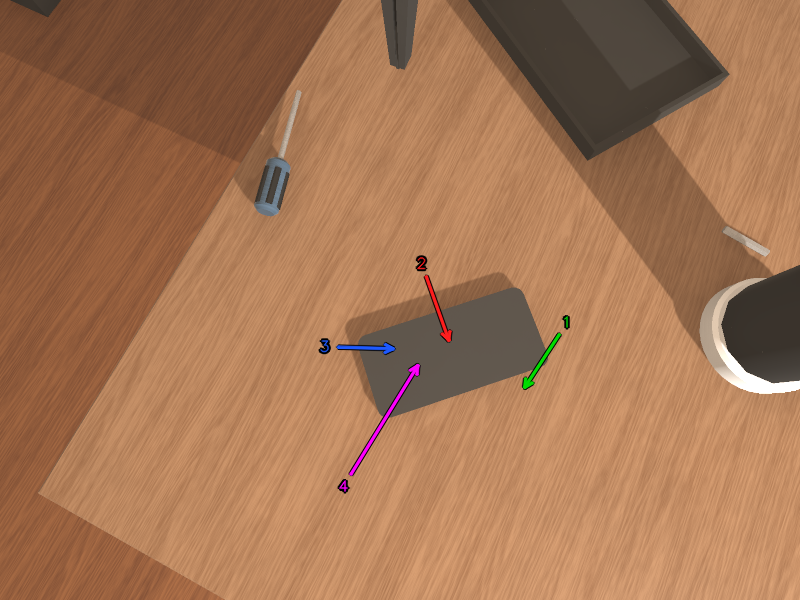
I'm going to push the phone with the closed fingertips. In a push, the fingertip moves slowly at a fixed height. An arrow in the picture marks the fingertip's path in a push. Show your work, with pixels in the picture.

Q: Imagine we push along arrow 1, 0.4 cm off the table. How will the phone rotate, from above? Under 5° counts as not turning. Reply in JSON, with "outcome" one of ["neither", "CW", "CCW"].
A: Center of mass: (452, 351)
Path: (559, 334) to (524, 387)
Looking along the push, its line passes 6.2 cm left of the center of mass.
Pushing on the left turns it clockwise.
Answer: {"outcome": "CW"}
